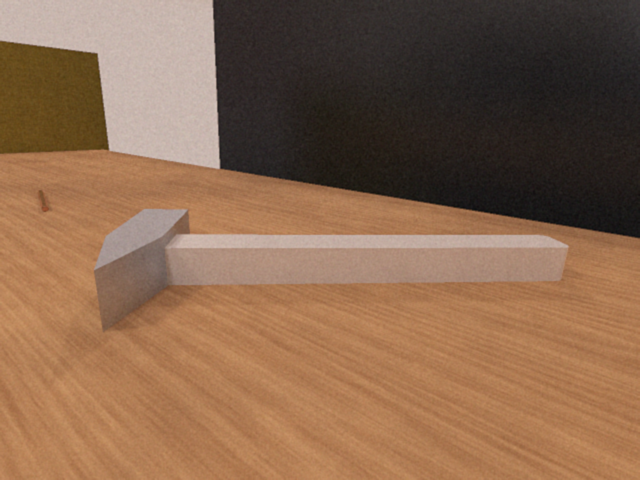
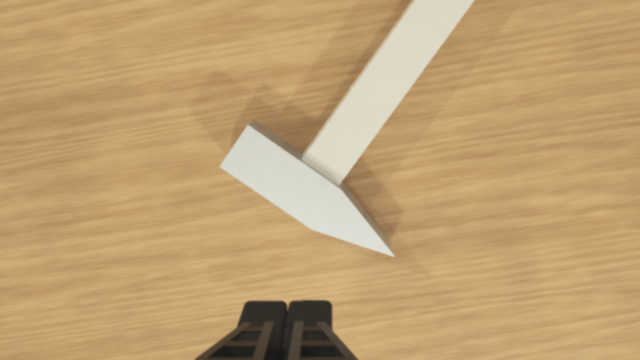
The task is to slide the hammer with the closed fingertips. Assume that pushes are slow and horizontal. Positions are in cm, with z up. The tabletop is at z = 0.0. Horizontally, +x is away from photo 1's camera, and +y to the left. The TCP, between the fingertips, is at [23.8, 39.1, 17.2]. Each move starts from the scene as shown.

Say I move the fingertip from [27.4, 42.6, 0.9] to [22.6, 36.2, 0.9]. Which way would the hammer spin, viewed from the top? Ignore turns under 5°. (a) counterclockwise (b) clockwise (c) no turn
b

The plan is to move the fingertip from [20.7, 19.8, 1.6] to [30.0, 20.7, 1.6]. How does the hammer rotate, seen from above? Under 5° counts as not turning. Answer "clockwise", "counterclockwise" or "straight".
counterclockwise

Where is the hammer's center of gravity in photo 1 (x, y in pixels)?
[176, 251]

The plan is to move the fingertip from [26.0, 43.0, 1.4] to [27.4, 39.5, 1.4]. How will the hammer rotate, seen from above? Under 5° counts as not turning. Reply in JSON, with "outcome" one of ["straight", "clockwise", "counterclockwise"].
{"outcome": "clockwise"}

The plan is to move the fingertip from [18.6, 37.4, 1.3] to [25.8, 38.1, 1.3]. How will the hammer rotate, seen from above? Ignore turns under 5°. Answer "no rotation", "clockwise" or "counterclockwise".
counterclockwise

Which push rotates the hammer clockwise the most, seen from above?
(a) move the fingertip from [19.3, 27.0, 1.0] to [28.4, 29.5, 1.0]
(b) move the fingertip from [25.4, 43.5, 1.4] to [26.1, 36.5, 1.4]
(b)

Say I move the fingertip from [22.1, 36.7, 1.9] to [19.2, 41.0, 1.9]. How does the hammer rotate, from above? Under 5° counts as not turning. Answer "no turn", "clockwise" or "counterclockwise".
clockwise

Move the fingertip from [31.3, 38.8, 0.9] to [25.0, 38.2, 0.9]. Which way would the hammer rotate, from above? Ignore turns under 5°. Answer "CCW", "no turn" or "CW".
no turn

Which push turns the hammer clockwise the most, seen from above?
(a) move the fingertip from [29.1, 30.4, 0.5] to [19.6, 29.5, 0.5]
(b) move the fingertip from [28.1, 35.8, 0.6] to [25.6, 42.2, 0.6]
(a)
